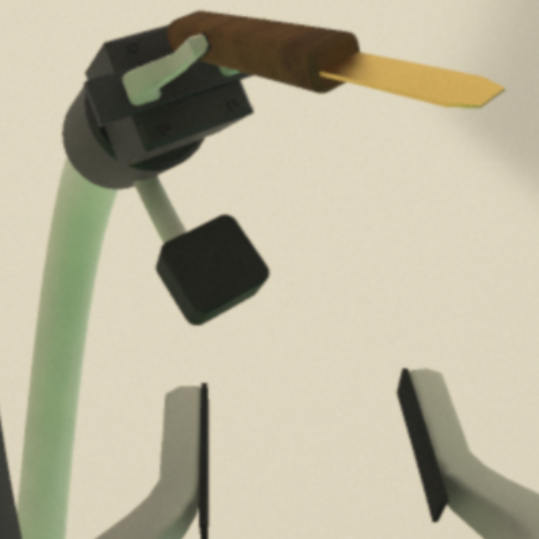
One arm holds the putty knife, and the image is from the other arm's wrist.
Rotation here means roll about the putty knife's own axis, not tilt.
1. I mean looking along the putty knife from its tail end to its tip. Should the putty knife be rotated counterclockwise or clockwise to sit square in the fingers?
Counterclockwise
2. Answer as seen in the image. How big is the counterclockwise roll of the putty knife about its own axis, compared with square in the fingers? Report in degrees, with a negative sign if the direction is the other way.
6
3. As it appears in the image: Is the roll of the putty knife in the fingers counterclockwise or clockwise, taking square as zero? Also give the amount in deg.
Counterclockwise, 6°
